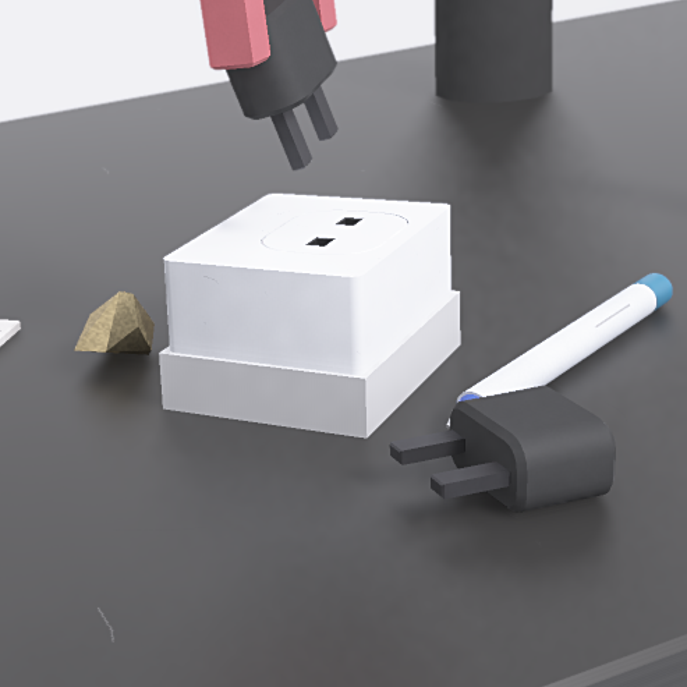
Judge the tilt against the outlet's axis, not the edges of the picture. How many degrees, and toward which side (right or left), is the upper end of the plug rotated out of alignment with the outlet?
19° to the left

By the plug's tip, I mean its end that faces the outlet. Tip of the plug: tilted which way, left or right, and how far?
19° to the right

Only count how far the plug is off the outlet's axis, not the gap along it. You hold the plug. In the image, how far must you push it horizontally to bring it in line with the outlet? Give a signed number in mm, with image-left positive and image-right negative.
-4.6 mm
